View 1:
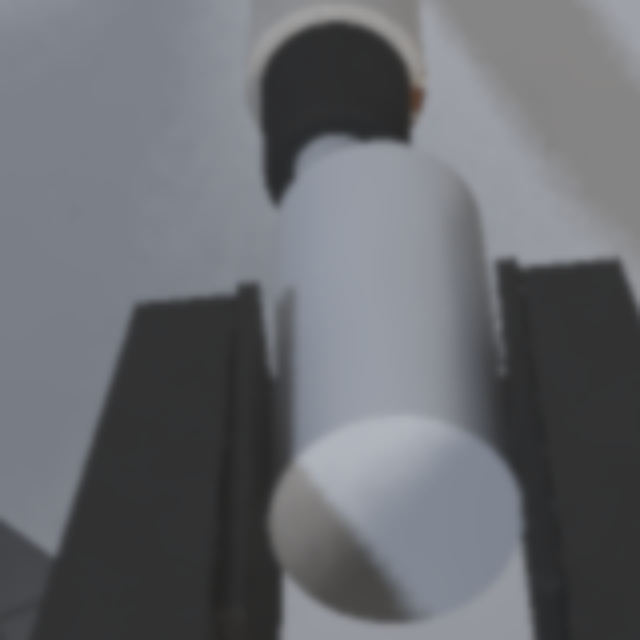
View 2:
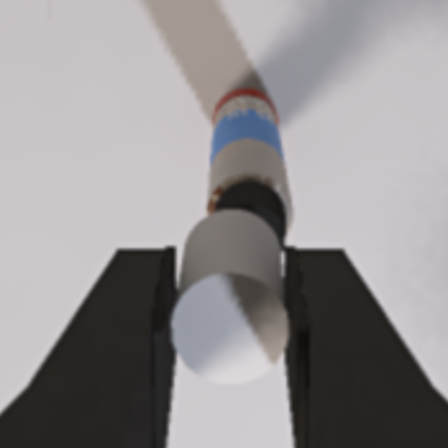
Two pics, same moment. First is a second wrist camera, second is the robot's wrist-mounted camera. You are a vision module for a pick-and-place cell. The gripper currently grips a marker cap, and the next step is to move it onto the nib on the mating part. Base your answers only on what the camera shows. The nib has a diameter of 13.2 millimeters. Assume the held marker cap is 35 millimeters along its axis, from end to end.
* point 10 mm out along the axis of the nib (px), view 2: [252, 275]
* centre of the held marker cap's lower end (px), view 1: [378, 231]
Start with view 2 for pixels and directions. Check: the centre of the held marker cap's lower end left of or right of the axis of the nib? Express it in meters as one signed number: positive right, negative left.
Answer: -0.0031
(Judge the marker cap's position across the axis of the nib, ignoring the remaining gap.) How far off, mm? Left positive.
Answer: 3.1 mm
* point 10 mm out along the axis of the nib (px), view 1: [338, 304]
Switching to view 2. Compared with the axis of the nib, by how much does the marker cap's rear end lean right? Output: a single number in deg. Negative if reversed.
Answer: 0
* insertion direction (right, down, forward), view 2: [0.00, -0.23, 0.97]
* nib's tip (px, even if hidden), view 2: [251, 256]
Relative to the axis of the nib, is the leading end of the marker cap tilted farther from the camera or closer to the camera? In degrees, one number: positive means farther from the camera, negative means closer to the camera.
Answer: 1
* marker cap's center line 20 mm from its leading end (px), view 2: [230, 294]
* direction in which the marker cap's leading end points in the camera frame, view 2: [0.01, -0.21, 0.98]
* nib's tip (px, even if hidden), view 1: [337, 234]
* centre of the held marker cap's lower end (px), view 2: [232, 256]
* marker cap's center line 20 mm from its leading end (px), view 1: [388, 383]
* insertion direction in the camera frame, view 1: [-0.03, -0.35, 0.93]
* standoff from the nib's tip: 0.0003 m
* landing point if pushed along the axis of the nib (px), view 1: [378, 230]
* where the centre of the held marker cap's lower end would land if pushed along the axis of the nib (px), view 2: [232, 256]
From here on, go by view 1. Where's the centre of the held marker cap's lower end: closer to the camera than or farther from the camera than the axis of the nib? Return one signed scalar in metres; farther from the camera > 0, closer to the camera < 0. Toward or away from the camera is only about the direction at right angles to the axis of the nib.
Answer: -0.0002
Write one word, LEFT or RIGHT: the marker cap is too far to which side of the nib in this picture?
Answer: RIGHT
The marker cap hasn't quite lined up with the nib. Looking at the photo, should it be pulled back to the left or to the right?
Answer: It should be pulled back to the left.
